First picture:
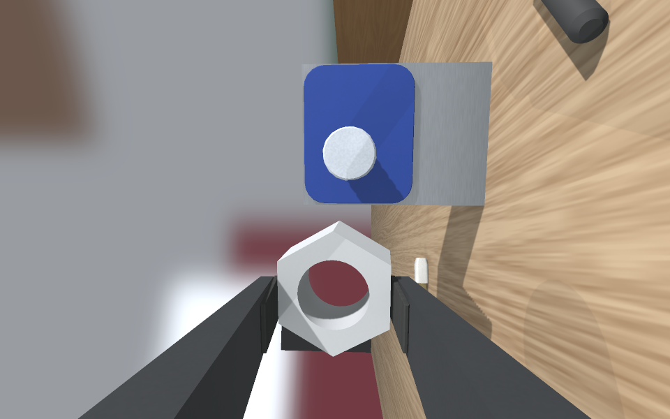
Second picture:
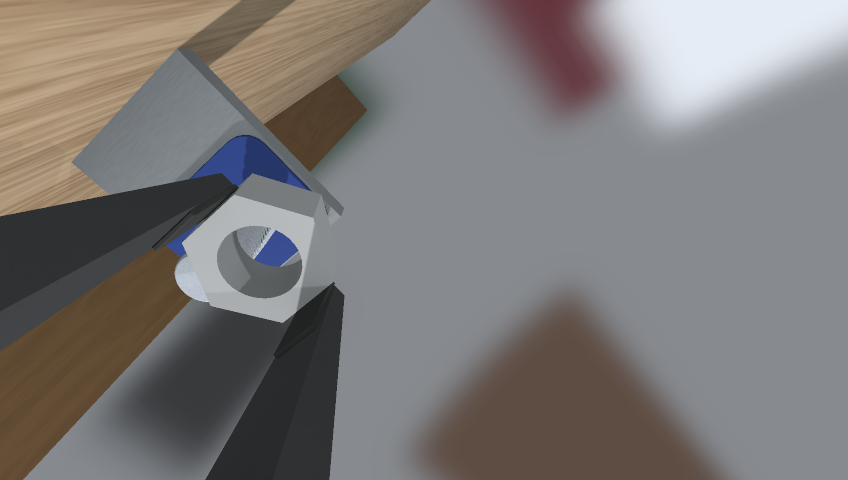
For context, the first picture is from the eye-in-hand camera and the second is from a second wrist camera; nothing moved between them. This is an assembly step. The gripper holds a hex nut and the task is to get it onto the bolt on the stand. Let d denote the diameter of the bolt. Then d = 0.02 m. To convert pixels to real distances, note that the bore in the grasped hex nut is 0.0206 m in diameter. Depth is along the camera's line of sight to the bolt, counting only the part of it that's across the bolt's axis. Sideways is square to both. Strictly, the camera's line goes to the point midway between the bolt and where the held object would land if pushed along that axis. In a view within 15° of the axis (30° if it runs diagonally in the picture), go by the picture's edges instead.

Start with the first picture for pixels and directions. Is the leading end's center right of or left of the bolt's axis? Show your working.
Leading end at (339, 276), bolt at (349, 153)
Gap along the axis ≈ 19.3 mm
Pushed straight on, it lands at (341, 260)
Its miss has a component of 7.3 px left
Scale that way ≈ 2.72 px/mm
Offset = 7.3 / 2.72 = 2.7 mm
Final answer: left
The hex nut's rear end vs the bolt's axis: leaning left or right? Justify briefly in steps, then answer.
Leading end at (339, 276)
10 mm back along its center line: (336, 286)
If it were straight, that would be at (338, 286)
The difference has a component of 2.3 px left
At about 3.33 px/mm, that's 2.3 / 3.33 = 0.7 mm
Its rear end leans asin(0.7 / 10) = 4° that way, so its leading end points right
Final answer: left
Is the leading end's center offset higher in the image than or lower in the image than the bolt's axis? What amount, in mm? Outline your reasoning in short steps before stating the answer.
Leading end at (339, 276), bolt at (349, 153)
Gap along the axis ≈ 19.3 mm
Pushed straight on, it lands at (341, 260)
Its miss has a component of 106.9 px down in the image
Scale that way ≈ 2.69 px/mm
Offset = 106.9 / 2.69 = 39.7 mm
Final answer: lower, 39.7 mm
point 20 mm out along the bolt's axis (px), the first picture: (348, 153)
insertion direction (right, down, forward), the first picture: [0.05, -0.14, 0.99]
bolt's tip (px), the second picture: (203, 278)
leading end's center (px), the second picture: (274, 234)
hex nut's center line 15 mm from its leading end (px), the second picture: (262, 259)
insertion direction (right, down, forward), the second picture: [-0.04, -0.39, 0.92]
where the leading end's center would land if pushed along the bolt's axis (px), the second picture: (290, 212)
